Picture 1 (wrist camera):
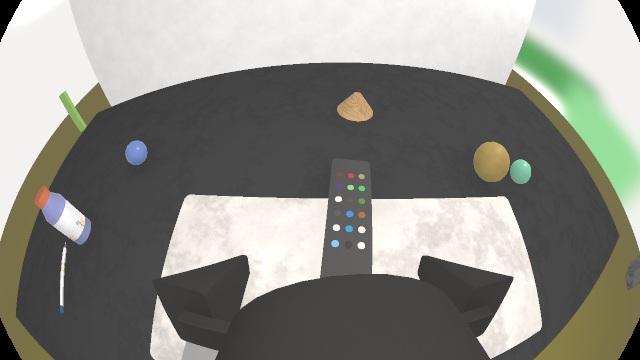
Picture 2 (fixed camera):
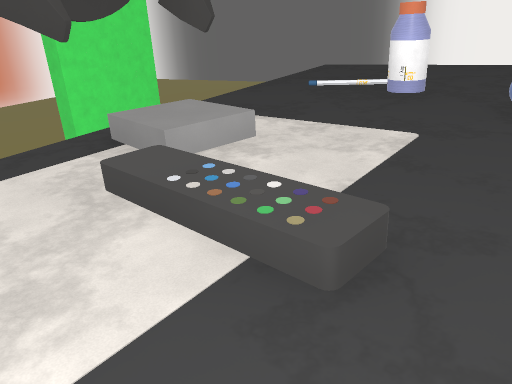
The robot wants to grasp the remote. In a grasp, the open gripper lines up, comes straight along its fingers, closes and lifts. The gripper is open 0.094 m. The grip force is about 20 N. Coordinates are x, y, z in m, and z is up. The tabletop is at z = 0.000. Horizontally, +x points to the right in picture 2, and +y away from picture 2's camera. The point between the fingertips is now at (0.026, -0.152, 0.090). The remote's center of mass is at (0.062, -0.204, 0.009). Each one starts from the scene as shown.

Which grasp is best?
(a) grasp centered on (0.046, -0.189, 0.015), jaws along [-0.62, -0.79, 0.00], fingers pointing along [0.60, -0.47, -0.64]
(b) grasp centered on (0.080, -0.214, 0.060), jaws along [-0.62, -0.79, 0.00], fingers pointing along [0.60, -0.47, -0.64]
(a)

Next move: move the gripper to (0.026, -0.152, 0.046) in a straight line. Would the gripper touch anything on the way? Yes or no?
No

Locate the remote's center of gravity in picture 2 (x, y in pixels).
(218, 195)
